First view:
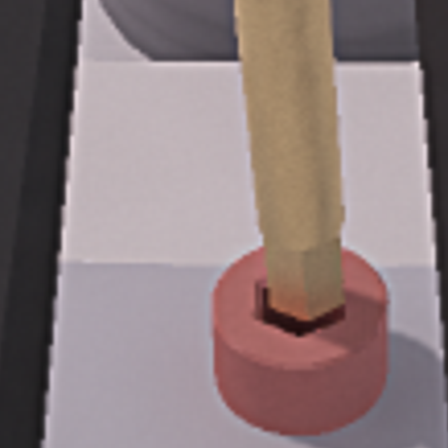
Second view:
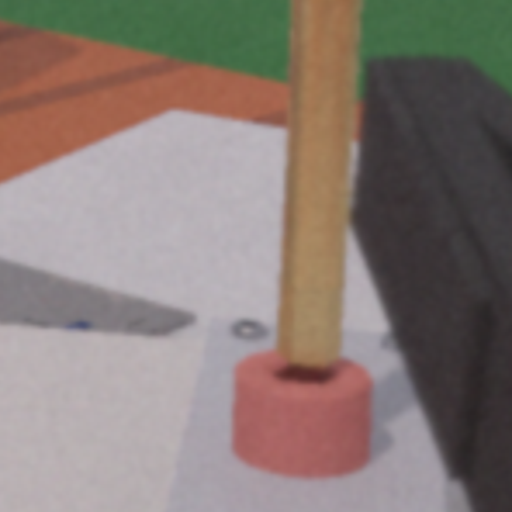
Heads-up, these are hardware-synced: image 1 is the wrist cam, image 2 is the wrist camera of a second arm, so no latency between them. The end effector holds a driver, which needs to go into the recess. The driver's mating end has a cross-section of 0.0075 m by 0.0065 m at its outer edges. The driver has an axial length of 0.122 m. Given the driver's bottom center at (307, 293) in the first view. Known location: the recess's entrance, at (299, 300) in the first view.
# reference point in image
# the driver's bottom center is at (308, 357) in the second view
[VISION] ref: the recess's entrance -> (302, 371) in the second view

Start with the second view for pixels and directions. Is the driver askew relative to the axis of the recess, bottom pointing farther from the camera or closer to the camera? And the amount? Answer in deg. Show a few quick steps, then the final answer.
Bottom at (308, 357)
30 mm back along its center line: (320, 113)
If it were straight, that would be at (316, 109)
The difference has a component of 3.1 px closer to the camera
At about 2.22 px/mm, that's 3.1 / 2.22 = 1.4 mm
Its tail end leans asin(1.4 / 30) = 3° that way, so its bottom points farther from the camera
=> farther, 3°
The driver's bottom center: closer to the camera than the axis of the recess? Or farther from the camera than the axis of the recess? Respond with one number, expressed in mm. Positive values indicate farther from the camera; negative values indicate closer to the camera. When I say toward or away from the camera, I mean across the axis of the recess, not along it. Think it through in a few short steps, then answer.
The second view: bottom at (308, 357), recess at (302, 371)
The first view: bottom at (307, 293), recess at (299, 300)
Let g be the gap along the axis, d the offset away from the second view's camera, and s the offset to the right in the second view
s ≈ 0.5 mm
In the second view it looks 1.7 mm out along the axis: 0.94 g + 0.35 d = 1.7
In the first view it looks 0.7 mm across the axis (right is positive): 1.0 d - 0.01 s = 0.7
Solving: g = 1.5 mm, d = 0.7 mm
=> 0.7
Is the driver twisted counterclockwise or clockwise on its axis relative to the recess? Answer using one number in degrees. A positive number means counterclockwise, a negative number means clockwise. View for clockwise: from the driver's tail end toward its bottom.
3
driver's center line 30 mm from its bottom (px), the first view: (286, 49)
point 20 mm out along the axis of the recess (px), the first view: (297, 142)
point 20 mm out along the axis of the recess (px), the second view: (308, 207)
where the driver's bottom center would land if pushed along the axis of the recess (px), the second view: (307, 369)
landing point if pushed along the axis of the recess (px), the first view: (307, 304)
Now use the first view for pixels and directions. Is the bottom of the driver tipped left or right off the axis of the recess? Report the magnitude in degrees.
right, 3°
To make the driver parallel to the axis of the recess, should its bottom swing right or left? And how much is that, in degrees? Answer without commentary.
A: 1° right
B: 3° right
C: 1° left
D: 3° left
D
